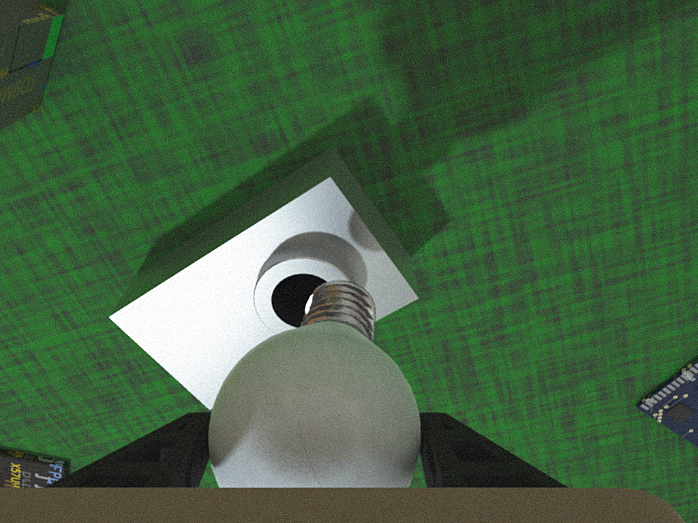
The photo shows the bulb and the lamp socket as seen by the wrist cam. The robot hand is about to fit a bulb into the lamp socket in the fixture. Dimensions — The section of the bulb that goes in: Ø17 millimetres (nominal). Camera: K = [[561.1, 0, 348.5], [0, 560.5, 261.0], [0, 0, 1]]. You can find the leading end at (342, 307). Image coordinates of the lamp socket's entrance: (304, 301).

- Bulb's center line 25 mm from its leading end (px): (327, 378)
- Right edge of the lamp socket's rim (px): (337, 304)
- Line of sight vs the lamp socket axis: 34 degrees
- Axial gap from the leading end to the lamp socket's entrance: 13.5 mm
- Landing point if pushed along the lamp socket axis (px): (342, 278)
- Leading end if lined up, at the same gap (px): (300, 332)
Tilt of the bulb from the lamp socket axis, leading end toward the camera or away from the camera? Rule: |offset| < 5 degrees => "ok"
ok
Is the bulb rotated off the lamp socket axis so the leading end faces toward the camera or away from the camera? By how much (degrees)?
1 degree toward
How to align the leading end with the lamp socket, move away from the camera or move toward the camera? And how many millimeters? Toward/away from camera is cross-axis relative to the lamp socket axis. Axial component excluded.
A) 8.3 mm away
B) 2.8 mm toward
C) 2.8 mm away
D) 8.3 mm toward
A
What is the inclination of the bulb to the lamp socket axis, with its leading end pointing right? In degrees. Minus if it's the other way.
6
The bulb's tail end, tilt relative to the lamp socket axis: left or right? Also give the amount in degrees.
6 degrees left
